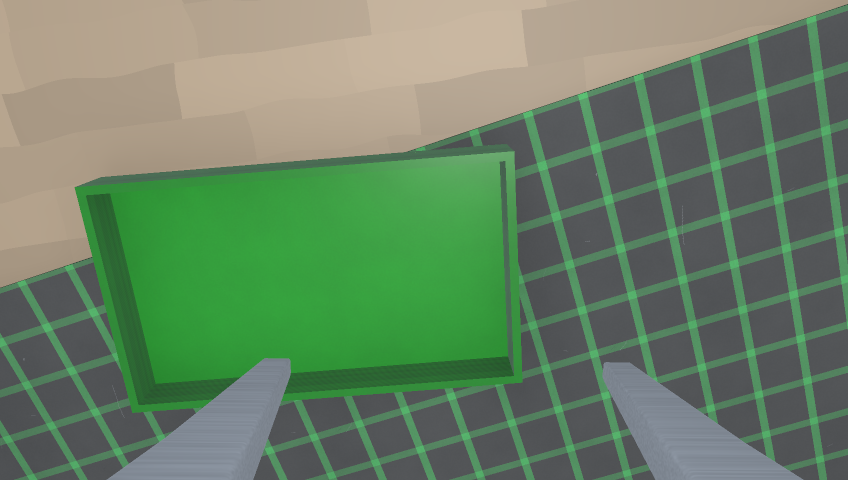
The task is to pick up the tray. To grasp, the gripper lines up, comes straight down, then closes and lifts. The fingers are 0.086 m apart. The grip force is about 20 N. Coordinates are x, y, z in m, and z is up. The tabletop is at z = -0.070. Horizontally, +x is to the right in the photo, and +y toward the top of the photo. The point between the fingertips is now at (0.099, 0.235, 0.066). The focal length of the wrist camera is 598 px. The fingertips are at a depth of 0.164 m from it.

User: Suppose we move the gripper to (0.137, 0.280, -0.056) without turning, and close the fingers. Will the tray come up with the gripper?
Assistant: No

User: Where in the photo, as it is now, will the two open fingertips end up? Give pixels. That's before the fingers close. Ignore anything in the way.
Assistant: (423, 140) and (614, 144)
